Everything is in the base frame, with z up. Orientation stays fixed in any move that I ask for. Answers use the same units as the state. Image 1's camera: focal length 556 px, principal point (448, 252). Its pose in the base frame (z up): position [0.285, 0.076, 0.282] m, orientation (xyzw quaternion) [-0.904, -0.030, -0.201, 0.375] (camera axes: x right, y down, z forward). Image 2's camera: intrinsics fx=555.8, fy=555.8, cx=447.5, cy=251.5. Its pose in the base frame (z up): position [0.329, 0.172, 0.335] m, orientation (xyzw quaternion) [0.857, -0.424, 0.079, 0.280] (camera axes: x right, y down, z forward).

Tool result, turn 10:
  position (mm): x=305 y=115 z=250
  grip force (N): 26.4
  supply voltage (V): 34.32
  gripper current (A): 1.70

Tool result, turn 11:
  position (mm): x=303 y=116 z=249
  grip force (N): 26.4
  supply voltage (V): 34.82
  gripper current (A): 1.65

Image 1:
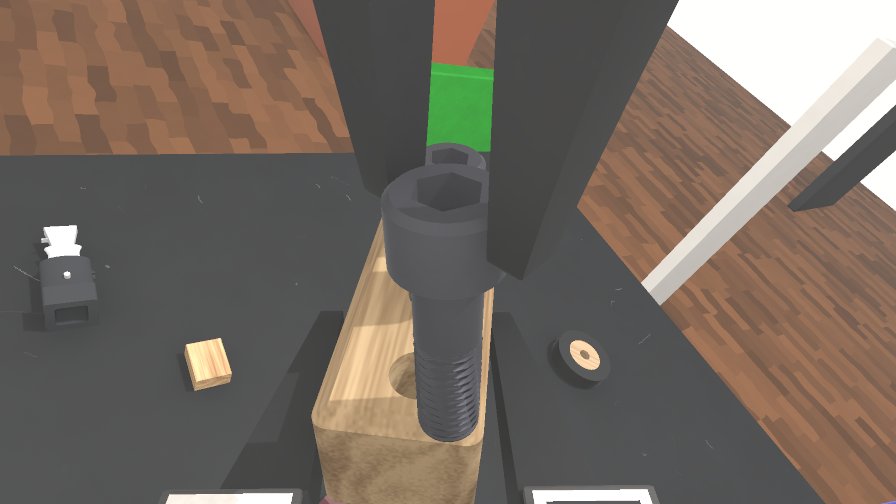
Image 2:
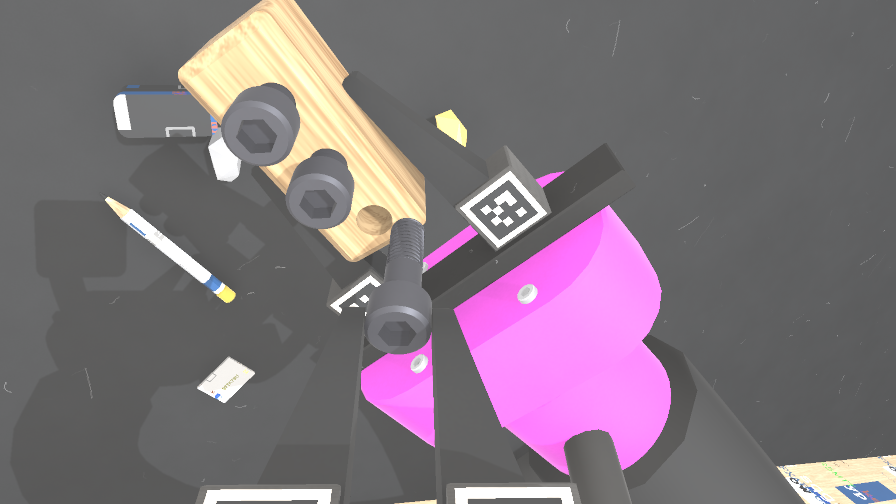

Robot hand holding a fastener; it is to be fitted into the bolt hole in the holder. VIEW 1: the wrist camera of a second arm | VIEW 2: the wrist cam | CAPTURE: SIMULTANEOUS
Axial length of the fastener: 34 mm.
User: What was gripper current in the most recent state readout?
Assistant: 1.65 A
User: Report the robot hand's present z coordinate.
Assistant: 249
